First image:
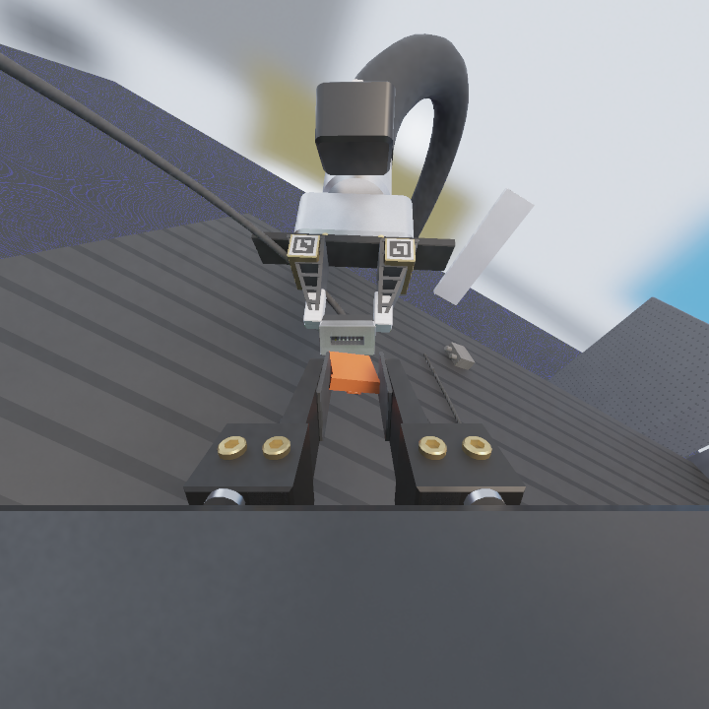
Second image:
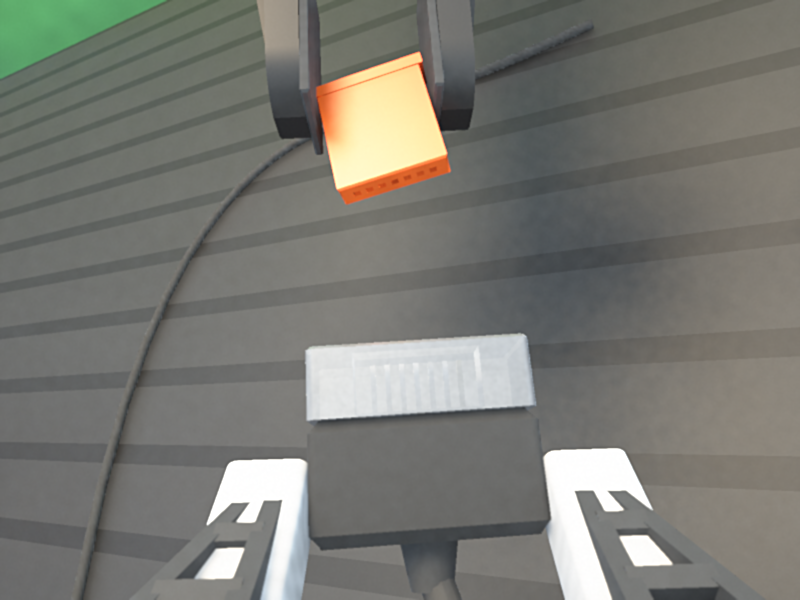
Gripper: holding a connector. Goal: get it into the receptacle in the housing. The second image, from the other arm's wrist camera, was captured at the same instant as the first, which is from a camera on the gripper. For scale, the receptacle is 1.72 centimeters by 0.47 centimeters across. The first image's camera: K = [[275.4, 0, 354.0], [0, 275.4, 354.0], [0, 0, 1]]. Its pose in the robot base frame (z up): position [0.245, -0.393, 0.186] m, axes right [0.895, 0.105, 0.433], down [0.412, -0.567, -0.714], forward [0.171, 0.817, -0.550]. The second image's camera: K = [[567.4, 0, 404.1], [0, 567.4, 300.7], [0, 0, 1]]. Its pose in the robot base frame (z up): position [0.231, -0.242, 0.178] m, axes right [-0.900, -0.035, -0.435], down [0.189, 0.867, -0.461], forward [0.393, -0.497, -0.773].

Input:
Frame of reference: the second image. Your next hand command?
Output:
Swing the connector's rear end 9° right and 6° to the near side, pivoting on its leading end. Roll it 12° counterclockwise, as seen from its rear end. Shift the connector 1.1 mm right and 1.9 mm to the far side. Then guide it straight in.

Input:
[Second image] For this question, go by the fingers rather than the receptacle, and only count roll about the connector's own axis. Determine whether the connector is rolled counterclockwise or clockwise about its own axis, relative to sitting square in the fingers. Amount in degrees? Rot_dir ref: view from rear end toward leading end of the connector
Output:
Clockwise, 12°

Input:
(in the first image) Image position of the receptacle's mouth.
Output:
[347, 340]

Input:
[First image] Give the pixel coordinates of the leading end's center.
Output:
[348, 357]

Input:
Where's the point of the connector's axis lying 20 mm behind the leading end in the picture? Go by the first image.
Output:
[356, 385]

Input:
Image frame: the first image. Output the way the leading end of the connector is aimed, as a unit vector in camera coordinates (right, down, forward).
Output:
[-0.15, -0.48, 0.86]

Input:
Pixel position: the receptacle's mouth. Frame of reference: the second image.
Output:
[414, 353]

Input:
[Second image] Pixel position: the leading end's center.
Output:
[395, 181]

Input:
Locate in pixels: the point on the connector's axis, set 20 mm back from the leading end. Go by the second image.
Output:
[368, 83]

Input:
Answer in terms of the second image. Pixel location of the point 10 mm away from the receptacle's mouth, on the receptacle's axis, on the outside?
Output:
[409, 285]

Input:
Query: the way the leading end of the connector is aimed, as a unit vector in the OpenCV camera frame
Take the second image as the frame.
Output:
[0.22, 0.89, -0.40]

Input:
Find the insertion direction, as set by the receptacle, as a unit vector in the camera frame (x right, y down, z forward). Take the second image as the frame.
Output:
[0.07, 0.95, -0.30]

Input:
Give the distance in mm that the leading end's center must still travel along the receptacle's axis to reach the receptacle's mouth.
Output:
26.1 mm

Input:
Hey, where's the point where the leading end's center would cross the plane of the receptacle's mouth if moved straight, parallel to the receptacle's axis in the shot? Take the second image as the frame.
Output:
[407, 350]

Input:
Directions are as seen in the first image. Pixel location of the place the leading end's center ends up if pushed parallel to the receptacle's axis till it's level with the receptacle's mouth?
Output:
[349, 337]
